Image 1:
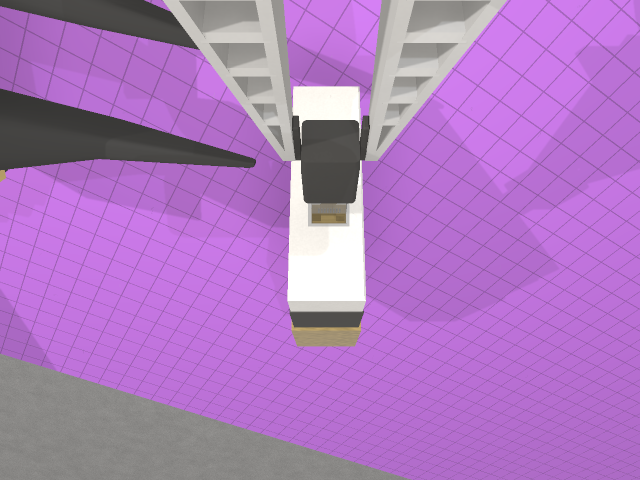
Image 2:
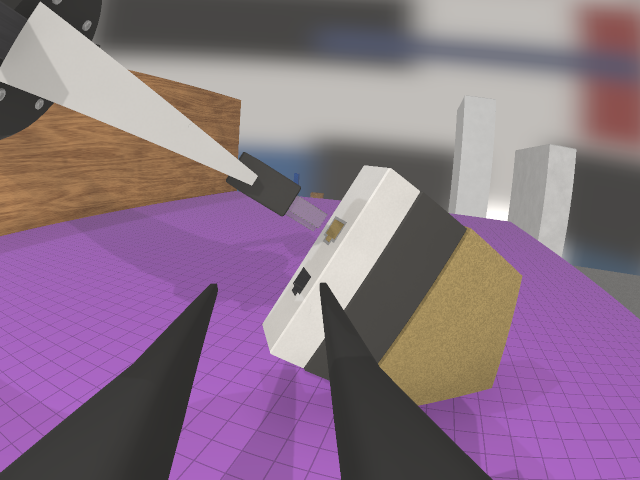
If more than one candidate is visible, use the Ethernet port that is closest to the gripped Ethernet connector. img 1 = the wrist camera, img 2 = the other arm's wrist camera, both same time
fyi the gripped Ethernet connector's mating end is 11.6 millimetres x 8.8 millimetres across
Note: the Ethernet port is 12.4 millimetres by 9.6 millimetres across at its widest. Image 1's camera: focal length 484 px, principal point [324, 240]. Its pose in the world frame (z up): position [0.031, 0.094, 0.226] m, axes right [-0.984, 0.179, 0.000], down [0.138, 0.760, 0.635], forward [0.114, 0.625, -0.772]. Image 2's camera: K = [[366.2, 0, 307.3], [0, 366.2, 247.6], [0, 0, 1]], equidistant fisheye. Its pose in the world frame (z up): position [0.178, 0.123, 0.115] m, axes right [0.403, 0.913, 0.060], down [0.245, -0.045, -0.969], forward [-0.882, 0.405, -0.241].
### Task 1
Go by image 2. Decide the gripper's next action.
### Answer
It's lined up and straight, so slide it straight in.
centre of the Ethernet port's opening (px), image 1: [328, 214]
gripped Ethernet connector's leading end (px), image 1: [329, 204]
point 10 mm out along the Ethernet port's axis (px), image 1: [328, 202]
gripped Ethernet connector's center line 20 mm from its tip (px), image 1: [329, 176]
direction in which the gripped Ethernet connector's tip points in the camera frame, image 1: [0.00, 0.35, 0.94]
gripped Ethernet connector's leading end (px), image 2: [319, 219]
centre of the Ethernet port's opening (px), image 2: [334, 228]
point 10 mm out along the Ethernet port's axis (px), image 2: [315, 216]
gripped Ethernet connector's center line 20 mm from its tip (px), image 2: [278, 193]
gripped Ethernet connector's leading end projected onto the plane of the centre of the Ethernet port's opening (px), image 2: [334, 228]
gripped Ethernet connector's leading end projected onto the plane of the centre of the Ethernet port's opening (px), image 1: [328, 214]
